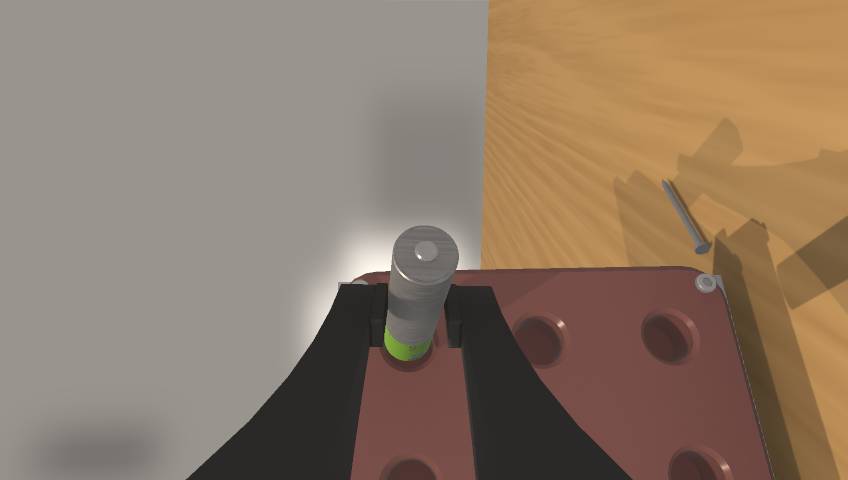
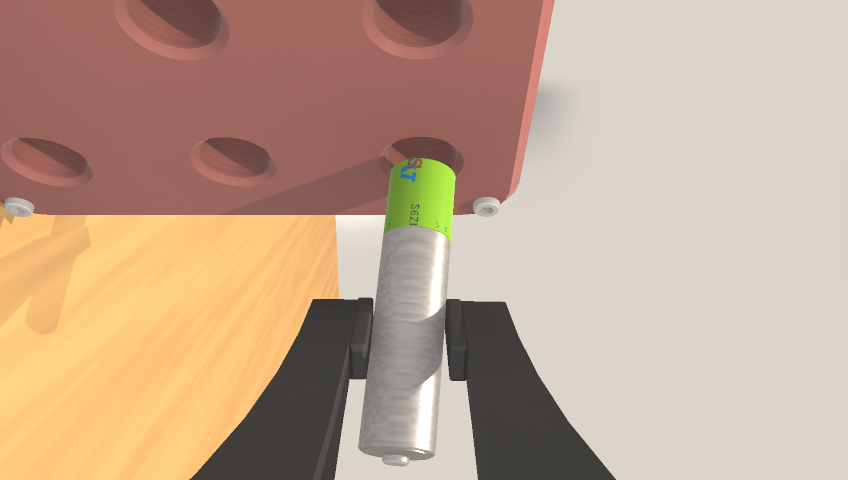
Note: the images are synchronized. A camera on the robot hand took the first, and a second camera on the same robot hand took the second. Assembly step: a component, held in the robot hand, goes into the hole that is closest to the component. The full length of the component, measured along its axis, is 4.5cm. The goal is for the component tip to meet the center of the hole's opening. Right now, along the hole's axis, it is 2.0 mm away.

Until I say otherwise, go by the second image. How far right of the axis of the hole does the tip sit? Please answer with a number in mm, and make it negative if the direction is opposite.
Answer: 0.3

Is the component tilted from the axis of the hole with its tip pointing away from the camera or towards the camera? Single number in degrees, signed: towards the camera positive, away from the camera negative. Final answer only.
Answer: 3

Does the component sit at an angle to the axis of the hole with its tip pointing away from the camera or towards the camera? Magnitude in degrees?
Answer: Towards, 3°

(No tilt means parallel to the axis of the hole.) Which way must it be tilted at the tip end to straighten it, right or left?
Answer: left

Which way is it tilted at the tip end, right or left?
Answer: right

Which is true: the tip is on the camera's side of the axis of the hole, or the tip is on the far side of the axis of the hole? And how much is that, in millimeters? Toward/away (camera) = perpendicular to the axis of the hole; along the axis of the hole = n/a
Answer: Far side, 0.3 mm
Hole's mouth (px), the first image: (408,341)
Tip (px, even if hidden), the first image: (407,338)
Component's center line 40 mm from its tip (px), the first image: (423,264)
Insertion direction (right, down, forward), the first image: [-0.02, 0.41, 0.91]
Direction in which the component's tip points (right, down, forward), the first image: [-0.10, 0.47, 0.88]
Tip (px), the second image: (423,173)
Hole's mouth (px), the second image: (421,162)
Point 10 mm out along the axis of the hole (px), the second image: (420,215)
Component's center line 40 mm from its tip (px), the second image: (399,424)
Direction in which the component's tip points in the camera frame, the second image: [0.08, -0.90, 0.43]
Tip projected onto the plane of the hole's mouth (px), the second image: (423,163)
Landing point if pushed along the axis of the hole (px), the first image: (407,340)

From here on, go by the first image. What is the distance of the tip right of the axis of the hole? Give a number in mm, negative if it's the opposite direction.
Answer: -0.3

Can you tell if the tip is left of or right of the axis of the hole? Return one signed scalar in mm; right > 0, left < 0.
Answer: -0.3
